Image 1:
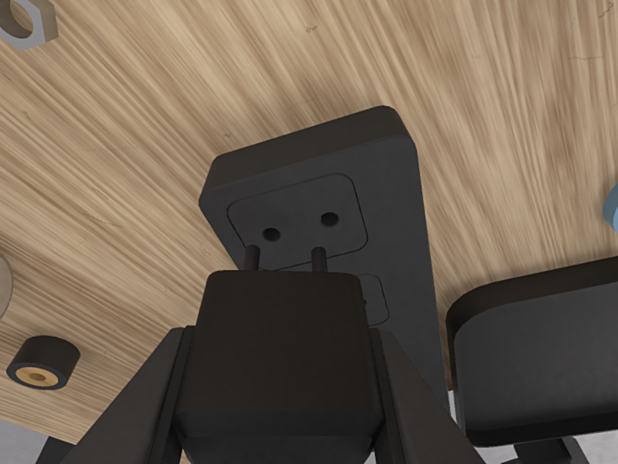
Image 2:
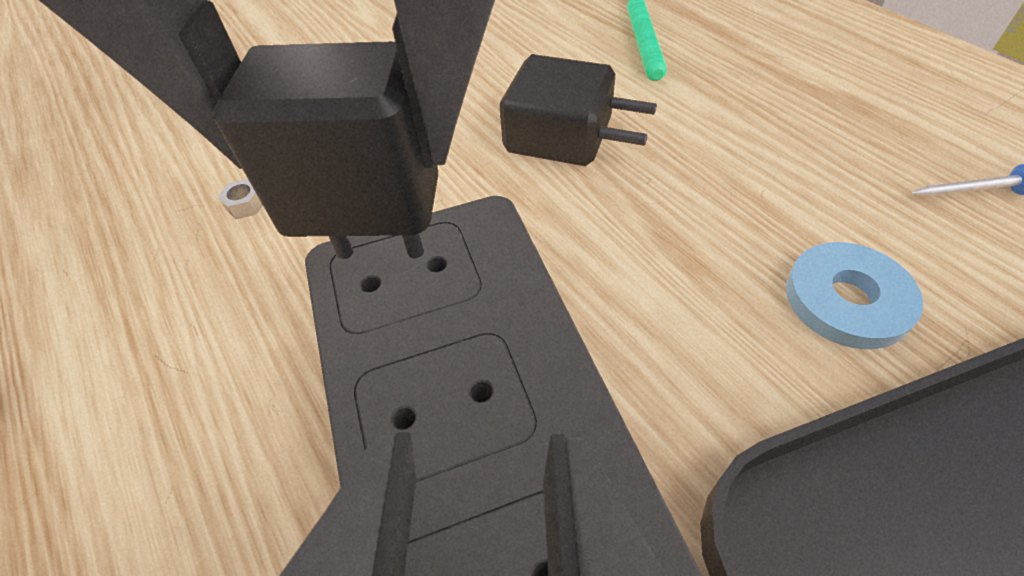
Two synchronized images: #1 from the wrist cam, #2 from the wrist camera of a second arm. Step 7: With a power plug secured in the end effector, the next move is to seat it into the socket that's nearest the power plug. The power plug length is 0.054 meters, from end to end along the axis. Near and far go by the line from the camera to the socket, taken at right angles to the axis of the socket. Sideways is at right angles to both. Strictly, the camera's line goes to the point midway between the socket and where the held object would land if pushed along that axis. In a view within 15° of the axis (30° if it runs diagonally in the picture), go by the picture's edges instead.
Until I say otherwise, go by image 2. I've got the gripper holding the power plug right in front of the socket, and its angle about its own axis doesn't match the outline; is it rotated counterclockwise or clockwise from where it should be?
It's rotated 21° clockwise from where it should be.
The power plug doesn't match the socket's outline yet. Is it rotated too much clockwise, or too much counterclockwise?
It's rotated too much clockwise.
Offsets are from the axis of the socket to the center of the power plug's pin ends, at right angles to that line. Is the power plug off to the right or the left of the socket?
It's off to the left.
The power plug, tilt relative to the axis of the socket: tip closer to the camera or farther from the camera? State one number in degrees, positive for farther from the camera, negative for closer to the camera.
0
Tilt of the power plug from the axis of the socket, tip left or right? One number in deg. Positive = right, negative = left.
0
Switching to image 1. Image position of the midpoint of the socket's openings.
(299, 227)
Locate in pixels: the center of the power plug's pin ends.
(285, 249)
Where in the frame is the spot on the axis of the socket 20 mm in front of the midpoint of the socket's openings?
(300, 275)
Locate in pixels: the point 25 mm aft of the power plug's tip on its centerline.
(283, 321)
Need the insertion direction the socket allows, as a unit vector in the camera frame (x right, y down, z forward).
[-0.03, -0.64, 0.76]
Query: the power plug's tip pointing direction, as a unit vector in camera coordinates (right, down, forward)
[-0.03, -0.64, 0.76]
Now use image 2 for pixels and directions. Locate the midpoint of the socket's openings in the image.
(403, 273)
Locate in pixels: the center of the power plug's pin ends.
(380, 253)
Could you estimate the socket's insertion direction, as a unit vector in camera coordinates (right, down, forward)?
[0.04, 0.61, 0.79]
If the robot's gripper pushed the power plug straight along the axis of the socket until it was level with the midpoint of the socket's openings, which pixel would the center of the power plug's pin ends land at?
(389, 276)
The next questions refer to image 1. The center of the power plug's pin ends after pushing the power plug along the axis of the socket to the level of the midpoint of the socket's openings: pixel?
(286, 229)
